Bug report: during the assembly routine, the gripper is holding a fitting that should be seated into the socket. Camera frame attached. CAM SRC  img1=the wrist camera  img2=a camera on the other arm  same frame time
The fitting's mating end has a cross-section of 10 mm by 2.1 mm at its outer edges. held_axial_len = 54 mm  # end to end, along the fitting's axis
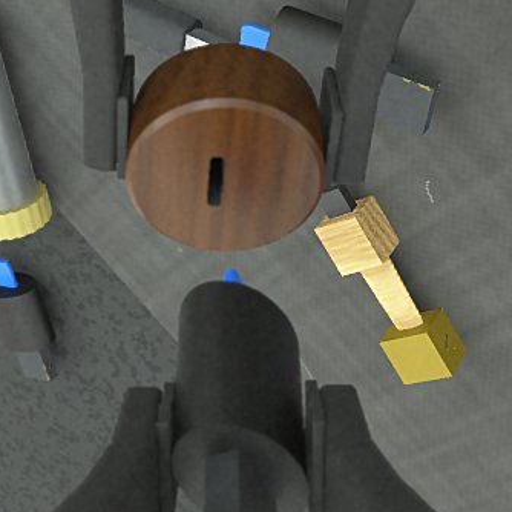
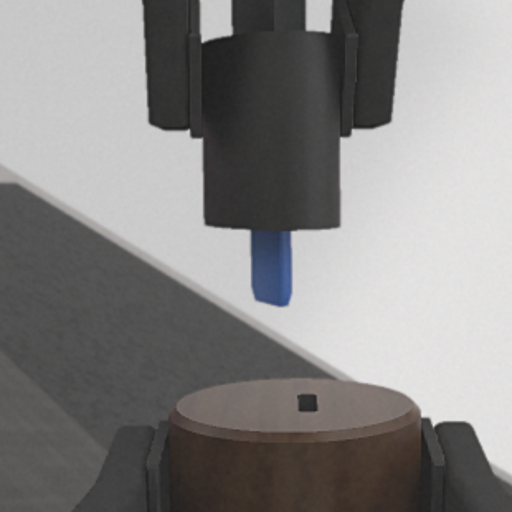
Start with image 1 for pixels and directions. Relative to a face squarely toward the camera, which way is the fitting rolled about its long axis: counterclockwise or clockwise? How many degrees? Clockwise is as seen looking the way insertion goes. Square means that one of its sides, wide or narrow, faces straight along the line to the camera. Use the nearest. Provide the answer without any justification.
counterclockwise, 22°
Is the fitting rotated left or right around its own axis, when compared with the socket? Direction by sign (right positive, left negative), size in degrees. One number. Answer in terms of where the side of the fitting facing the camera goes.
-27
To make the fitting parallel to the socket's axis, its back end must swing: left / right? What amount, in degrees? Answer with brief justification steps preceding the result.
Tip at (239, 285)
30 mm back along its center line: (241, 446)
If it were straight, that would be at (241, 446)
The difference has a component of 0.0 px left
At about 7.35 px/mm, that's 0.0 / 7.35 = 0.0 mm
Its back end leans asin(0.0 / 30) = 0° that way
So: 0°
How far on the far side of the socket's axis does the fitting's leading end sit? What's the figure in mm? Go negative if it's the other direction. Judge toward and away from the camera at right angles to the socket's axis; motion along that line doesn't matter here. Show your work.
Image 1: tip at (239, 285), socket at (215, 182)
Image 2: tip at (271, 303), socket at (307, 402)
Let g be the gap along the axis, d the offset away from image 1's camera, and s the offset to the right in image 1
s ≈ 3.8 mm
In image 1 it looks 16.4 mm out along the axis: 0.65 g + 0.76 d - 0.01 s = 16.4
In image 2 it looks 13.5 mm out along the axis: 0.97 g + 0.22 d - 0.02 s = 13.5
Solving: g = 11.3 mm, d = 12.0 mm
So: 12.0
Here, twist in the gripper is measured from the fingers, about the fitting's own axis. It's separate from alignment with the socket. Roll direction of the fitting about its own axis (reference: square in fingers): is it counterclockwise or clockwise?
counterclockwise
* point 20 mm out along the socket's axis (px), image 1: (214, 272)
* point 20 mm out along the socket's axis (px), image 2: (305, 245)
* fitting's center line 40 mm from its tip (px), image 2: (267, 6)
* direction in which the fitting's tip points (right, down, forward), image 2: [0.01, 1.00, 0.07]
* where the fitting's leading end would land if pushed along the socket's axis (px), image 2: (272, 383)
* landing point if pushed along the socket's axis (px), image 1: (239, 237)
